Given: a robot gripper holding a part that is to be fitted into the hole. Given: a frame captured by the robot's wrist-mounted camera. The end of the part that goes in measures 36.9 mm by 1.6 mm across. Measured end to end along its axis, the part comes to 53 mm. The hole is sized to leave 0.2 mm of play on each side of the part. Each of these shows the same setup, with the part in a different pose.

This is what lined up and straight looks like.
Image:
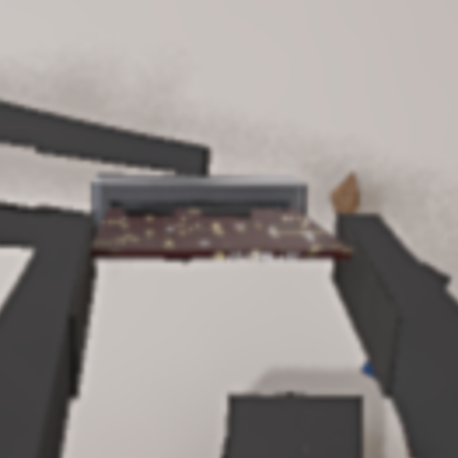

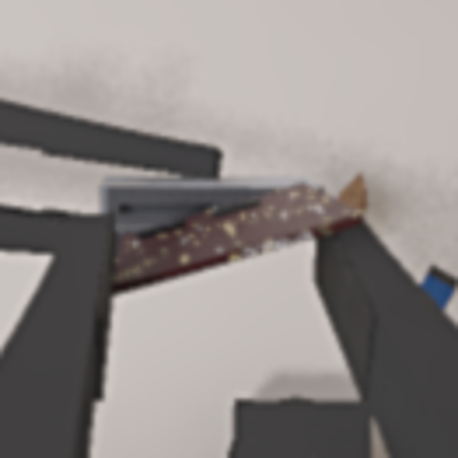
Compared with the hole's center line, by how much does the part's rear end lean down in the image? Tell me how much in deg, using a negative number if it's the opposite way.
0

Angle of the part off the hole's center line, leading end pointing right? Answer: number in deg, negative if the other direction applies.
0

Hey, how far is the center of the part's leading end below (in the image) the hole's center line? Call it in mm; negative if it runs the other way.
0.1

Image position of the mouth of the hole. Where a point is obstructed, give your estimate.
(212, 210)

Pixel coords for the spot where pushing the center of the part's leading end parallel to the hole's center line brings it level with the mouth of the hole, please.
(213, 210)

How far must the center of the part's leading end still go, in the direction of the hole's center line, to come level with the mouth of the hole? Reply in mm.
Hard to tell from nearly end-on: probably 0 to 14 mm. A look from the side would settle it.

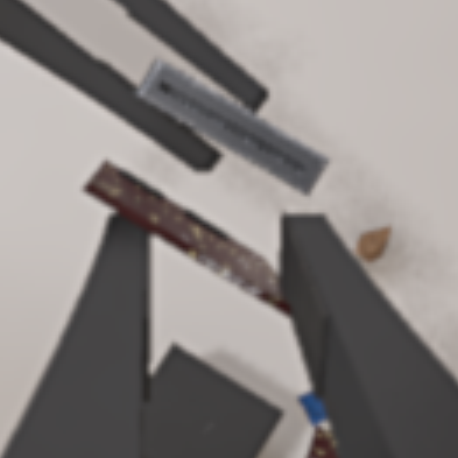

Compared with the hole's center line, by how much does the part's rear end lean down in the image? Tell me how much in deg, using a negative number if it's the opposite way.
0

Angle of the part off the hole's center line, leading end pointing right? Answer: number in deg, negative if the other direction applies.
-7

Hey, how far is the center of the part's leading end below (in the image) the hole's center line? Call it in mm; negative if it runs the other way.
16.2

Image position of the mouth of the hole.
(232, 126)

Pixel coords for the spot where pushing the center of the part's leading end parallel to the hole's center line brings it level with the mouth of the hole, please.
(194, 199)

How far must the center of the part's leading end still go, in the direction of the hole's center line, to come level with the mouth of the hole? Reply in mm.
Hard to tell from nearly end-on: probably 16 to 38 mm. A look from the side would settle it.

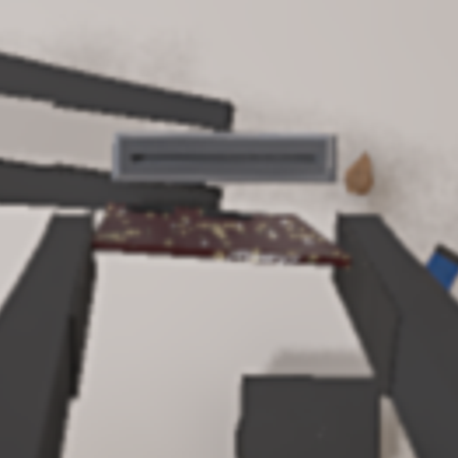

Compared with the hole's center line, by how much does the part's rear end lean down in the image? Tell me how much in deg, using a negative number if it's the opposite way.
0

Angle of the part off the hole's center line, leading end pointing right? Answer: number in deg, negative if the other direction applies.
0

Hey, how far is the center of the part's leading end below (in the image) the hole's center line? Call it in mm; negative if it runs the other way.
10.2

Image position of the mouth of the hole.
(226, 158)

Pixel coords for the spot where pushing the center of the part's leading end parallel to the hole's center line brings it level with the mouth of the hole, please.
(202, 210)

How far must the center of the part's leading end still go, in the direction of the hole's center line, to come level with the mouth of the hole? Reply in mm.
Hard to tell from nearly end-on: probably 0 to 14 mm. A look from the side would settle it.

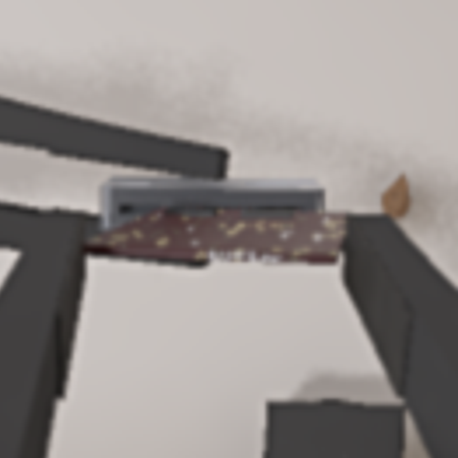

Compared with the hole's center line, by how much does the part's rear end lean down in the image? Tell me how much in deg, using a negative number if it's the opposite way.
0

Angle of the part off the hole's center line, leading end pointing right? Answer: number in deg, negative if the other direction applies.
10

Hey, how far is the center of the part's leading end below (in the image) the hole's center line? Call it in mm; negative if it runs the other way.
-0.1

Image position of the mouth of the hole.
(211, 211)

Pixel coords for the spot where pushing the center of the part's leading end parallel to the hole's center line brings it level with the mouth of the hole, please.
(257, 210)

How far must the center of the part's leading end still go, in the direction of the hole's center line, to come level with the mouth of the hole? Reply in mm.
Hard to tell from nearly end-on: probably 0 to 14 mm. A look from the side would settle it.

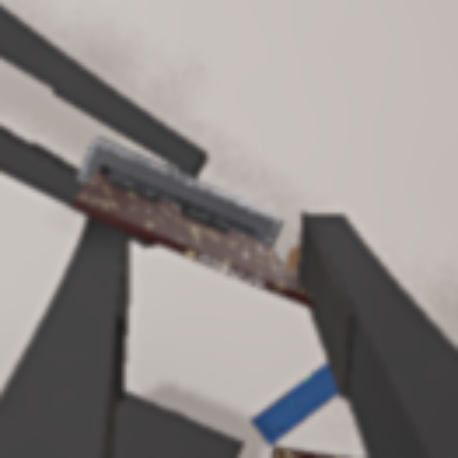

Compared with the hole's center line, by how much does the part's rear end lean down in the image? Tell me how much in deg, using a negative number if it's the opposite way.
0

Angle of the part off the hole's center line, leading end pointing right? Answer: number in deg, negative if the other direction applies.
0

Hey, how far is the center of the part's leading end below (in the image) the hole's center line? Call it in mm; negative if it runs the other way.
0.2

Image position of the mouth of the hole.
(180, 202)

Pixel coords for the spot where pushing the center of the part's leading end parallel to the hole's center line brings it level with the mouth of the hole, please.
(179, 202)

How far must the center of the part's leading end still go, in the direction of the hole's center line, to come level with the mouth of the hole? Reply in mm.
Hard to tell from nearly end-on: probably 8 to 29 mm. A look from the side would settle it.

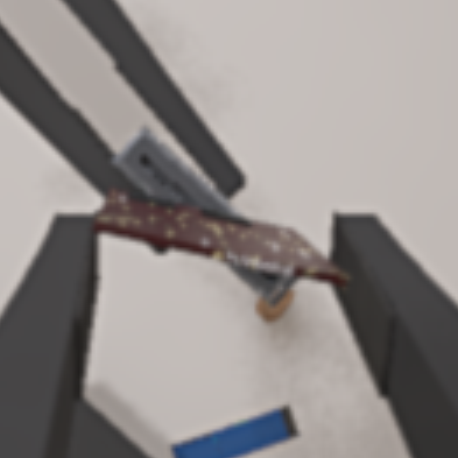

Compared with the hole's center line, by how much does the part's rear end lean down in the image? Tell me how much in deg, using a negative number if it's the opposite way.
0

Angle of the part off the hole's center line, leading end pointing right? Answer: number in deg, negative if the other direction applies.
0

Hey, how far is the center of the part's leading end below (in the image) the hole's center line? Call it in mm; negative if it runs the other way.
-2.3

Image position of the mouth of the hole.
(209, 219)

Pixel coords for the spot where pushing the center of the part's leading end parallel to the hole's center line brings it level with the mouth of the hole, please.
(200, 208)

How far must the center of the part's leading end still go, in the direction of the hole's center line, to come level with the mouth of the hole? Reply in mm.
Hard to tell from nearly end-on: probably 0 to 18 mm. A look from the side would settle it.

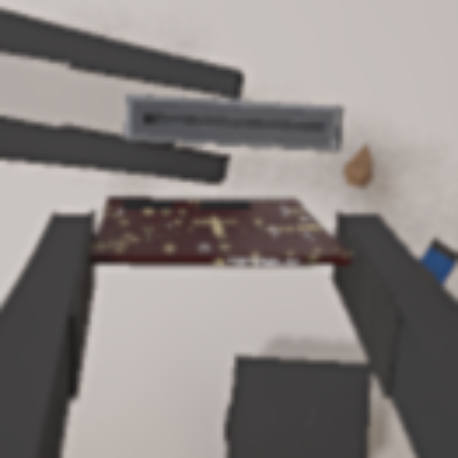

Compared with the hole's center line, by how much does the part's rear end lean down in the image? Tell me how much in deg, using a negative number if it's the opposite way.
3

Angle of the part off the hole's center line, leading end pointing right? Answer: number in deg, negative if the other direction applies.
0

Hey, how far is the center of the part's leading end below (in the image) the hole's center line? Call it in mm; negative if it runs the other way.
14.9

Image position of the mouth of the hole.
(235, 123)

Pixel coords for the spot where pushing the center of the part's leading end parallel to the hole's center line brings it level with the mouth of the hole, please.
(199, 196)

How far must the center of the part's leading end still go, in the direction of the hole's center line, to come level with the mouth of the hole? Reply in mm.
Hard to tell from nearly end-on: probably 0 to 20 mm. A look from the side would settle it.
